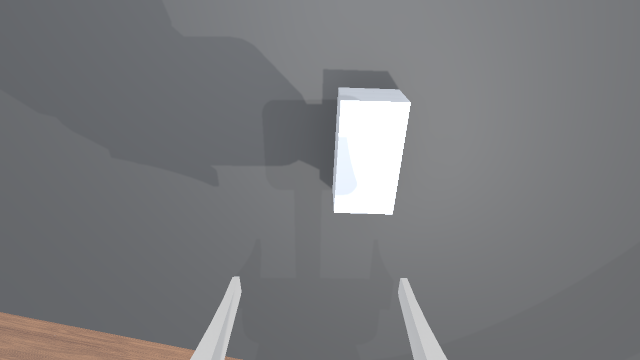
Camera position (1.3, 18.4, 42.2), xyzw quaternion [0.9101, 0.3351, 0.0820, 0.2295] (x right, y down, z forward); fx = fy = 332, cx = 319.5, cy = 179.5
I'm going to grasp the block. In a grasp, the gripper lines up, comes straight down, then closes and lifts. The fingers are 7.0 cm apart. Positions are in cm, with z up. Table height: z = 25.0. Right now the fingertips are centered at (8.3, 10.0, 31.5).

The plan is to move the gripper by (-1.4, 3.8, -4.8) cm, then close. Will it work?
Yes.

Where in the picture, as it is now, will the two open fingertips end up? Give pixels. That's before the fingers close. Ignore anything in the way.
(278, 160) and (415, 161)

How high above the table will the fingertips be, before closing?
1.7 cm

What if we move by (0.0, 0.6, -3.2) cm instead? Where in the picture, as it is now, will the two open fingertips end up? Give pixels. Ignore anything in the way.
(260, 231) and (395, 232)

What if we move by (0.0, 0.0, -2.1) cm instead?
(249, 252) and (390, 253)

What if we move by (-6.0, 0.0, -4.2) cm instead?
(158, 163) and (298, 164)

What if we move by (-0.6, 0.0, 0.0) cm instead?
(228, 277) and (389, 278)

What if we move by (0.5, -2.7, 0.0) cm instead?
(217, 320) and (365, 321)

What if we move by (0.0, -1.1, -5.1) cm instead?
(248, 230) and (367, 231)

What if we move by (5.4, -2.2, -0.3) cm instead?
(304, 353) and (438, 354)

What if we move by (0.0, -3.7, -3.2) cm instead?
(215, 278) and (339, 279)
